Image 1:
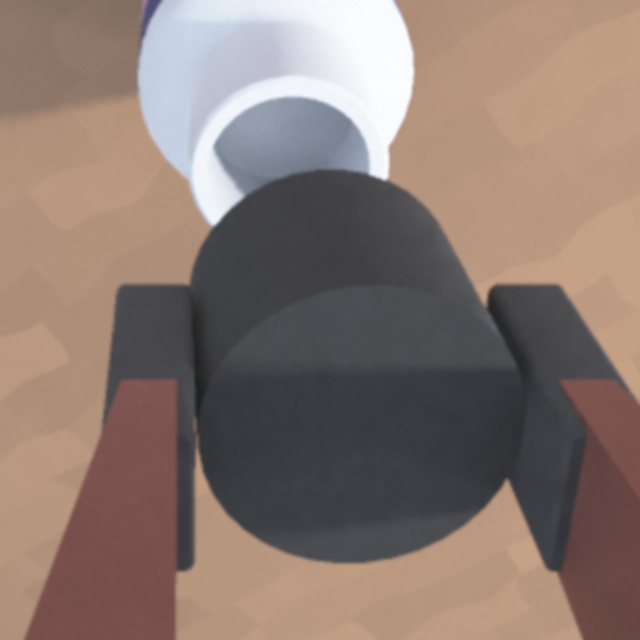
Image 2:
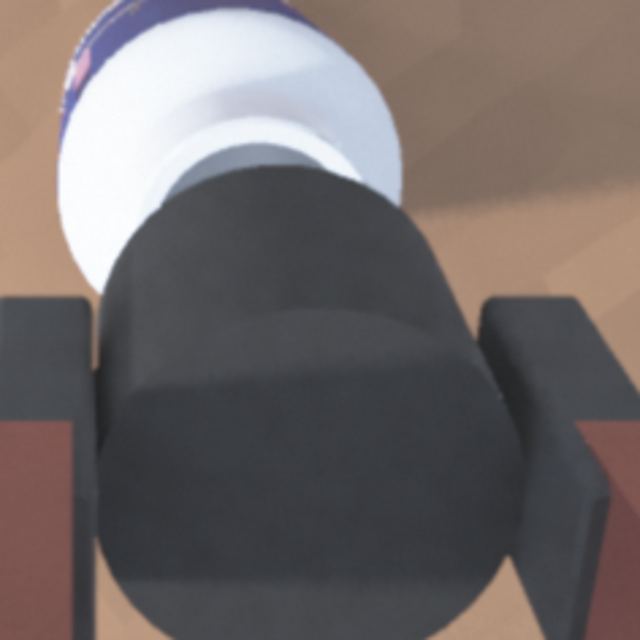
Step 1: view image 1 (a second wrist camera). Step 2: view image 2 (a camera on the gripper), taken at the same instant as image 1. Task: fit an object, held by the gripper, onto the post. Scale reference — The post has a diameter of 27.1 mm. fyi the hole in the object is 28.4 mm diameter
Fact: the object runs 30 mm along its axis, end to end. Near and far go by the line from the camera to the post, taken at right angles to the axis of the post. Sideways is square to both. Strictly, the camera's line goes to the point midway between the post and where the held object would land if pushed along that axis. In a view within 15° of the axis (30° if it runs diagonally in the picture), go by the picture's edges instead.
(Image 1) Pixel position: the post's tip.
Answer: [288, 171]
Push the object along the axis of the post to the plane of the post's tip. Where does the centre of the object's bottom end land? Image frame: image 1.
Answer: [301, 172]
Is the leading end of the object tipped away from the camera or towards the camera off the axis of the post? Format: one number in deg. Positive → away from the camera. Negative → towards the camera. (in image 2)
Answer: -7
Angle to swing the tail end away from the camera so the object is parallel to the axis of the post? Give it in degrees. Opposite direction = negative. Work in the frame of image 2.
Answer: -7
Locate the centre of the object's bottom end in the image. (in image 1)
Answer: [322, 295]
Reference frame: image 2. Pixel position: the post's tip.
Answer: [254, 244]
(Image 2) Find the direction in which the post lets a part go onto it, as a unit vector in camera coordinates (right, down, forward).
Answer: [0.00, -0.34, 0.94]
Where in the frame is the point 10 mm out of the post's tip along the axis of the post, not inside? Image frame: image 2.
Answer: [265, 269]
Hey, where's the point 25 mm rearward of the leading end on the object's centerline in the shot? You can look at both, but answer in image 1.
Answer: [354, 408]
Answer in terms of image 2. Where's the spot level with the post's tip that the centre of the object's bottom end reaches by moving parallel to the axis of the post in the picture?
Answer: [238, 243]
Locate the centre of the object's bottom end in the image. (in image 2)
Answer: [271, 328]
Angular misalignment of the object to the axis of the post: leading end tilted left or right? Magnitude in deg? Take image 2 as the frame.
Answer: Right, 4°
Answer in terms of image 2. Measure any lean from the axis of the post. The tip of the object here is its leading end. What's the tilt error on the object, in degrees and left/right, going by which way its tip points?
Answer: 4° right
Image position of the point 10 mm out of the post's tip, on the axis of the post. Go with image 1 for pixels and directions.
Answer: [294, 208]
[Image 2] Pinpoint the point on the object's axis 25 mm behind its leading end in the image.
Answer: [300, 471]
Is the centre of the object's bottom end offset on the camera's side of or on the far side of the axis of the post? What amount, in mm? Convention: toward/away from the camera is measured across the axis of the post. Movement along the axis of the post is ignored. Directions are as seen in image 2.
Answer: Camera's side, 0.8 mm
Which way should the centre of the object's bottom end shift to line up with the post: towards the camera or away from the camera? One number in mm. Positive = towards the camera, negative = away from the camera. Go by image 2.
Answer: -0.8
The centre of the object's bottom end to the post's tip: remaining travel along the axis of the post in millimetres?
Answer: 29.9 mm
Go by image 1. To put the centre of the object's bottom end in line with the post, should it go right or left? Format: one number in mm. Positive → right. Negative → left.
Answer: -1.7
